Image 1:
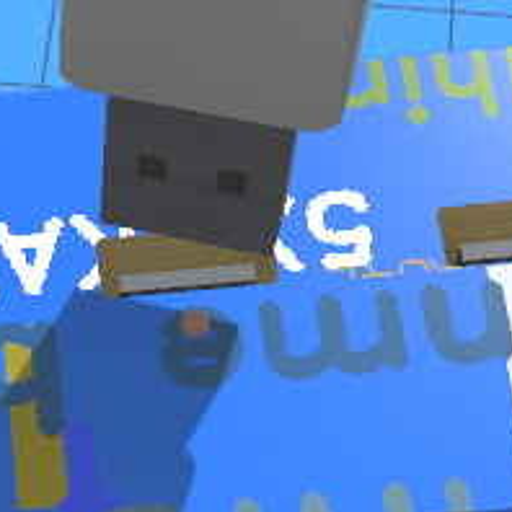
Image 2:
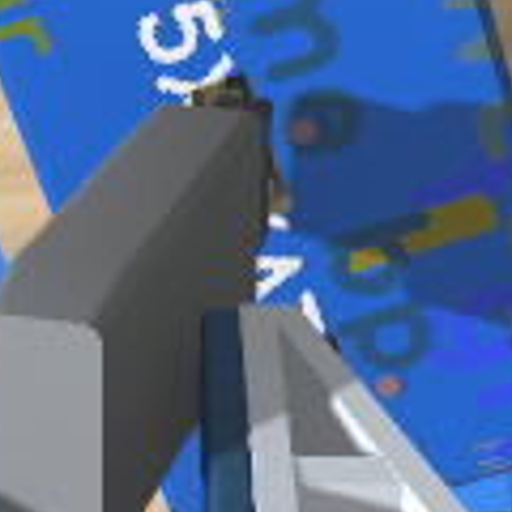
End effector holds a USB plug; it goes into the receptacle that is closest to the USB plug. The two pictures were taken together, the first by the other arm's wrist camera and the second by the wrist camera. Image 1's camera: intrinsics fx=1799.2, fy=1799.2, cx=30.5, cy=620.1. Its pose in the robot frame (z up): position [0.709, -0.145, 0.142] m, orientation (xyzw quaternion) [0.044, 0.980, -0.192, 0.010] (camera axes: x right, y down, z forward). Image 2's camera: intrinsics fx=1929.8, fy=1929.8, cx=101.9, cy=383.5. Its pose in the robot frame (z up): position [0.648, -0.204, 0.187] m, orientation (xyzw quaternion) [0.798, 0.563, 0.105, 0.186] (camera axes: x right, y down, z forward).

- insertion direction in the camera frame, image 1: [0.04, 0.37, 0.93]
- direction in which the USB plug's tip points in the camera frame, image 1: [-0.02, 0.60, 0.80]
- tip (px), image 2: (243, 168)
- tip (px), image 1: (191, 220)
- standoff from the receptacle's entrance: 5.0 mm
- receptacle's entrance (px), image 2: (241, 150)
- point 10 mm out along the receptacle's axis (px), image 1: (193, 175)
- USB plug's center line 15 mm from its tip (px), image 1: (212, 32)
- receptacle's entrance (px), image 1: (186, 260)
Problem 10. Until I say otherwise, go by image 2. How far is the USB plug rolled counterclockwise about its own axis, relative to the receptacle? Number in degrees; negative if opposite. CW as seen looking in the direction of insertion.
-20
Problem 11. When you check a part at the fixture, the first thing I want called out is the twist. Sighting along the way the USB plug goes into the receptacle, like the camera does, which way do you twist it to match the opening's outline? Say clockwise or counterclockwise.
counterclockwise
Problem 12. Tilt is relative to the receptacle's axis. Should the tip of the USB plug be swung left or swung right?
It should be swung left.
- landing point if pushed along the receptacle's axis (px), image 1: (188, 261)
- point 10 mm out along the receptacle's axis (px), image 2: (244, 190)
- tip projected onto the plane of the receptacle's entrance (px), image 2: (241, 149)
